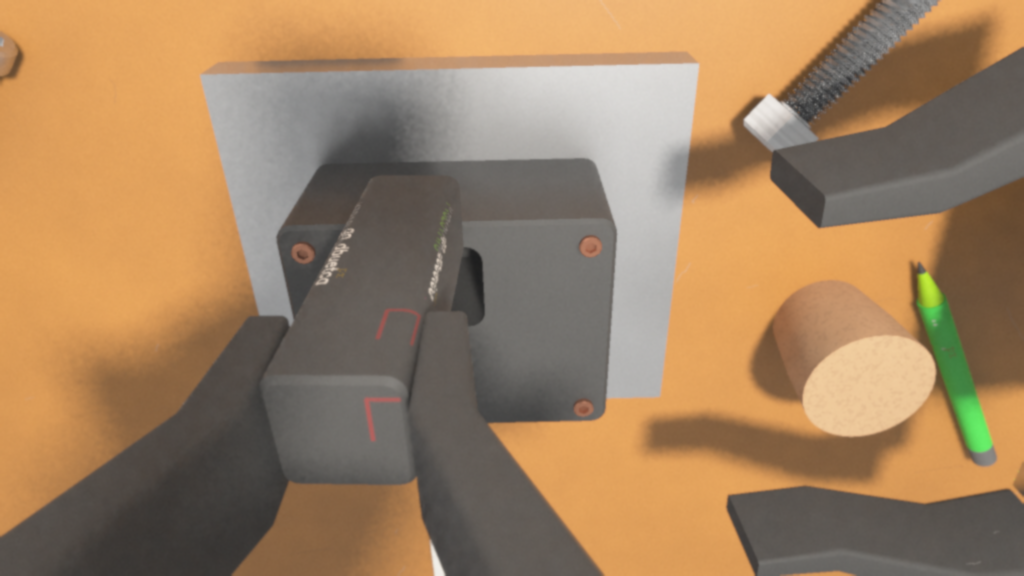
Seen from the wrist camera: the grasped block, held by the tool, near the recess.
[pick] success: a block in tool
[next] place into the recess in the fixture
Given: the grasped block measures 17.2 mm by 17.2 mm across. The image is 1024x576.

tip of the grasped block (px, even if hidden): (417, 216)
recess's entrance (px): (437, 288)
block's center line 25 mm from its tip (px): (393, 283)
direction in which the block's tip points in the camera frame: [0.04, -0.52, 0.85]
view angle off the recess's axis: 32°
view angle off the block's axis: 27°
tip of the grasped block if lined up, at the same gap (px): (436, 297)
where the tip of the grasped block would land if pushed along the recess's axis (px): (419, 208)
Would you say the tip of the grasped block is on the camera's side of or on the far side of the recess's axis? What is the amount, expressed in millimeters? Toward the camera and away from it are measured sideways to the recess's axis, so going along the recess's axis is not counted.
17 mm to the camera's side
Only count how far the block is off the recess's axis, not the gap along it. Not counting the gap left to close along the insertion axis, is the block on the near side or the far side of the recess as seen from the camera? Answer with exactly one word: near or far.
near
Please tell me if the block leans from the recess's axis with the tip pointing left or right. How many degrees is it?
3° right
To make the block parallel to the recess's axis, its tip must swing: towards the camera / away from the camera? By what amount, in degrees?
1° away
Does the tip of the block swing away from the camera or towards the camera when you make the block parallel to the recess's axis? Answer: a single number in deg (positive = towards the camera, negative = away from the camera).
-1
